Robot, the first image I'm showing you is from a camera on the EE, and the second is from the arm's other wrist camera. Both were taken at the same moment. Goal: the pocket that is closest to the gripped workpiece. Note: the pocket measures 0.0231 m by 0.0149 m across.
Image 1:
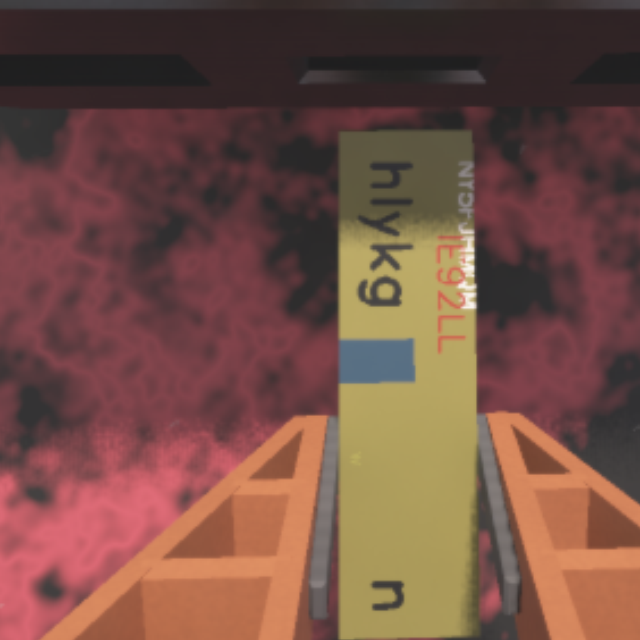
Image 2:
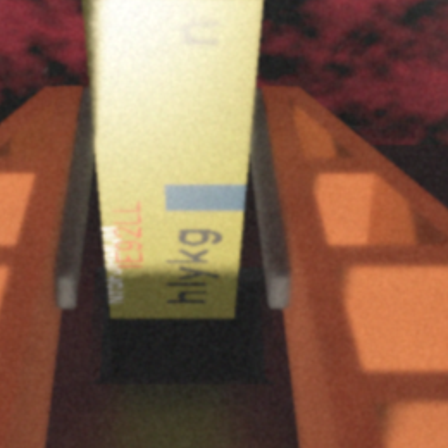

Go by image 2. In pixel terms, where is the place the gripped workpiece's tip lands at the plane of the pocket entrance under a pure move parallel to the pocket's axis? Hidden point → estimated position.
(172,319)

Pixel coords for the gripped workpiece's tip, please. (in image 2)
(172,289)

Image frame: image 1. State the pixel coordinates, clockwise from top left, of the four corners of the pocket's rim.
(298,58), (489,58), (476,80), (308,81)

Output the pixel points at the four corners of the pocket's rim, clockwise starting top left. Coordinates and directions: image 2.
(104,276), (259,276), (266,373), (99,373)

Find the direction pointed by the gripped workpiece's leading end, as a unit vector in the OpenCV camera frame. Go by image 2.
[0.00, 0.72, 0.69]

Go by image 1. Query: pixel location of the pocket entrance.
(393,70)

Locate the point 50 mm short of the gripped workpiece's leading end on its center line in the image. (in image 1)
(408,537)

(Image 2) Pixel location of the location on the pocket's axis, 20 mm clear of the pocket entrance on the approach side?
(183,247)

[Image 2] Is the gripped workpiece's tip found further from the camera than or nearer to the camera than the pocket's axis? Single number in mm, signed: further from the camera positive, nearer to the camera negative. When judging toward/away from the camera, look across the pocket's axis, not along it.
0.6

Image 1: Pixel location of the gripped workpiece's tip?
(405,134)

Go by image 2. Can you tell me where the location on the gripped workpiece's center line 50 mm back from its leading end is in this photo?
(172,38)

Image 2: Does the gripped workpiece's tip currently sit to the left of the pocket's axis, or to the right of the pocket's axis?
Left

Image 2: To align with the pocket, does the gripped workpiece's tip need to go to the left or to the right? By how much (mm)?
Right, 1.4 mm

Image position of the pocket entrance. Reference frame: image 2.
(182,322)

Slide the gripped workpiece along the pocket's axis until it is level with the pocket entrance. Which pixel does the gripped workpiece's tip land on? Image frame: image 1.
(404,71)

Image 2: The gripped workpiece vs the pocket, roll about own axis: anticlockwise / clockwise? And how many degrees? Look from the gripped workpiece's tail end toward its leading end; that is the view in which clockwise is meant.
0°

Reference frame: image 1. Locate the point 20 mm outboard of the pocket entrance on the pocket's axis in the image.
(394,226)
